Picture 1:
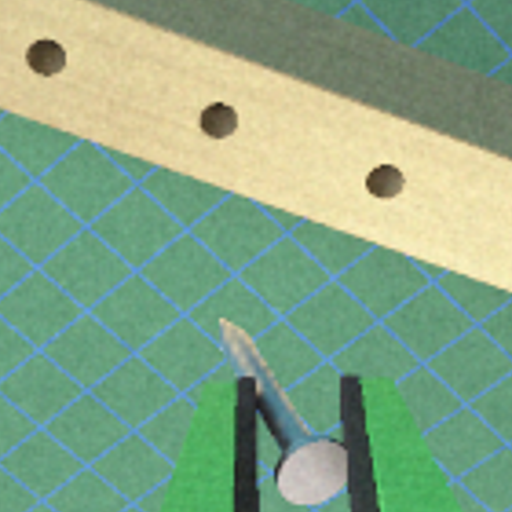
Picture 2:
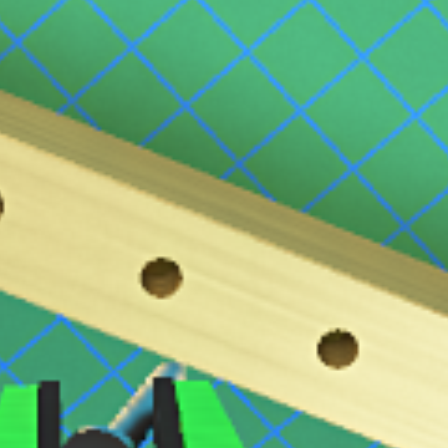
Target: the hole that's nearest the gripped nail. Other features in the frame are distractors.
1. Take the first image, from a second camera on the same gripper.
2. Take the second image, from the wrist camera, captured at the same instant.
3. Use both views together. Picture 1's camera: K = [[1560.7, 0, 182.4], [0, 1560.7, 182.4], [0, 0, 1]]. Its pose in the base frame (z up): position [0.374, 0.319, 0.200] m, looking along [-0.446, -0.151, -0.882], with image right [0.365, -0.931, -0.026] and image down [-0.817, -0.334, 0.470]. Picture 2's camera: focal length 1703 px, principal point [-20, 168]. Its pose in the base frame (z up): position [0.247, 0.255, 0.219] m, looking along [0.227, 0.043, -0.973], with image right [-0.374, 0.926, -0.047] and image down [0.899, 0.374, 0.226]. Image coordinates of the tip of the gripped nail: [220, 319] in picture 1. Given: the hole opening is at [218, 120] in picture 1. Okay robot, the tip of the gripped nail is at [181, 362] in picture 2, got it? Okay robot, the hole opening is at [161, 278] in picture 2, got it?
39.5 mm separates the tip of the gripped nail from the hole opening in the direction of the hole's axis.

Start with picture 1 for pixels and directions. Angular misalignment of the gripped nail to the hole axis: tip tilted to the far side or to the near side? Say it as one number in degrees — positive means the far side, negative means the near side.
1
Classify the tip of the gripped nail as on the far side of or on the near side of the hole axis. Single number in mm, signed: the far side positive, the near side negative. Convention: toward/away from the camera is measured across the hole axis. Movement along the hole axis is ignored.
3.5
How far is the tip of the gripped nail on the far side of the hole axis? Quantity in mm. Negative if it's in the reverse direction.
3.5
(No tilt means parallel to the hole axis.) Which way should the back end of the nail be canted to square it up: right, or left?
It should be canted left.
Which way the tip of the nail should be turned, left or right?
It should be turned to the right.
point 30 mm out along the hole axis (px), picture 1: [217, 243]
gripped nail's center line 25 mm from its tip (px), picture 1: [308, 463]
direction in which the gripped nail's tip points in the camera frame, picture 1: [-0.29, -0.44, 0.85]
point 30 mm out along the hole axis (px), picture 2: [178, 364]
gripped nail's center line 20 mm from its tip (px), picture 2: [121, 439]
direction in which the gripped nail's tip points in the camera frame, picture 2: [0.36, -0.22, 0.91]
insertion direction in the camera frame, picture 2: [0.05, -0.23, 0.97]
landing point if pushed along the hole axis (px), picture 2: [158, 249]
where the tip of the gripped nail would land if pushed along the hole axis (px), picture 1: [221, 146]
